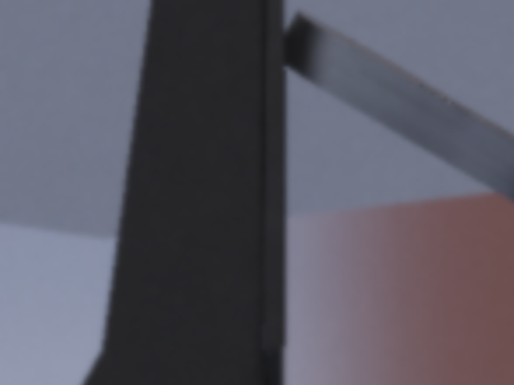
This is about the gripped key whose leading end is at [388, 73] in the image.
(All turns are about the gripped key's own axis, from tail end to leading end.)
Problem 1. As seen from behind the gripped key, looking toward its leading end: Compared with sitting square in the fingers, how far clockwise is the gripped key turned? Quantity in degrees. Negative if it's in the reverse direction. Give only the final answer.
+30
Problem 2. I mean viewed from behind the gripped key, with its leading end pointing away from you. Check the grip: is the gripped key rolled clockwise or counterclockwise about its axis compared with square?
clockwise
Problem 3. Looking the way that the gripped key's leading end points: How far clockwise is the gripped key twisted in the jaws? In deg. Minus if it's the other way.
+30
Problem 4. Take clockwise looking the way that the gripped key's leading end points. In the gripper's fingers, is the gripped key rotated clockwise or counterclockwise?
clockwise
